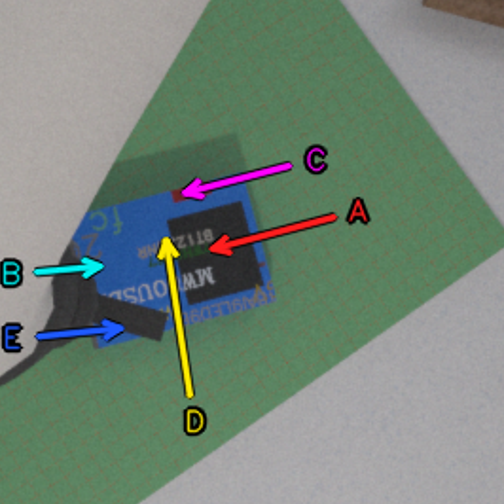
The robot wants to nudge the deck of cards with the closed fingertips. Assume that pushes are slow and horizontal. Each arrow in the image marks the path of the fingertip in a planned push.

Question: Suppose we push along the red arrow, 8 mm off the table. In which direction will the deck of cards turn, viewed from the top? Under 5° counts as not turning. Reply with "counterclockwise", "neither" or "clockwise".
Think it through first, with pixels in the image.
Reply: The push goes from (333, 217) to (213, 248).
In the image, it goes mostly left.
The center of mass is at (169, 260).
The push's line passes through the center of mass.
Pushing left, through the center of mass, slides it with almost no turn.
Answer: neither
